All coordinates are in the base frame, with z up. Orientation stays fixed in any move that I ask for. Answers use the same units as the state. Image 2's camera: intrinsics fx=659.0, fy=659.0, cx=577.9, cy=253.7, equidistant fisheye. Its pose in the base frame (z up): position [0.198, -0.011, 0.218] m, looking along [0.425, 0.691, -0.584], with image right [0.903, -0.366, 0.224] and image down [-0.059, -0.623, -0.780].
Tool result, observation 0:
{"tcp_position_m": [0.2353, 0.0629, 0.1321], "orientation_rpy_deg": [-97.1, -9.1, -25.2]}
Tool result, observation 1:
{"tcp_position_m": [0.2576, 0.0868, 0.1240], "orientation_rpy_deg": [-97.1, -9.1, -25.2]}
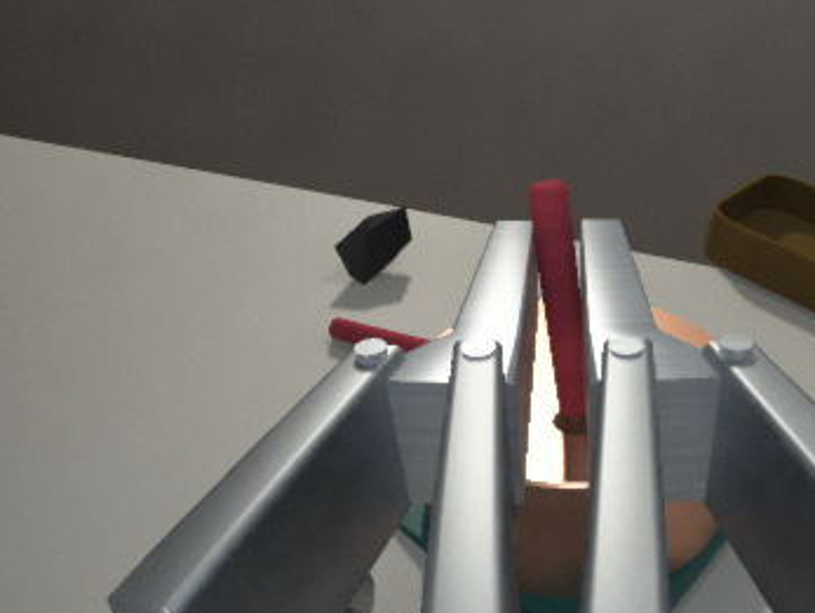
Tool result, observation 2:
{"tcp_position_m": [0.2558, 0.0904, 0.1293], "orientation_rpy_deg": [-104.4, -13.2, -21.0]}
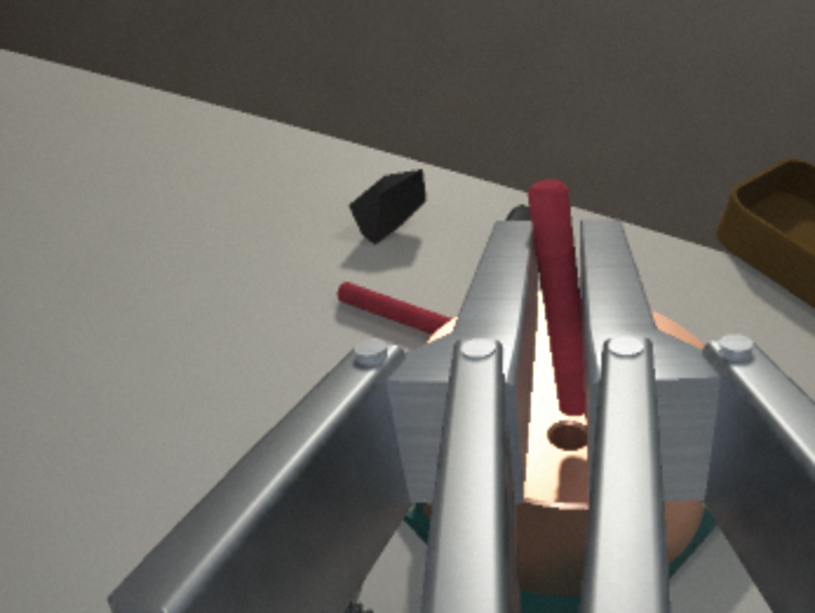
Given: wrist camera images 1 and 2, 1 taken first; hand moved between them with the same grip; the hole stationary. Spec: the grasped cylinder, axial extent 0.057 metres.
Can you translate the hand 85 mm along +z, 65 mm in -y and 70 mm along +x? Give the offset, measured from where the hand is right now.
[0.0700, -0.0650, 0.0850]
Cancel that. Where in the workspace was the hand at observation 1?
[0.2576, 0.0868, 0.1240]
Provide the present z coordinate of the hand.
0.1293 m
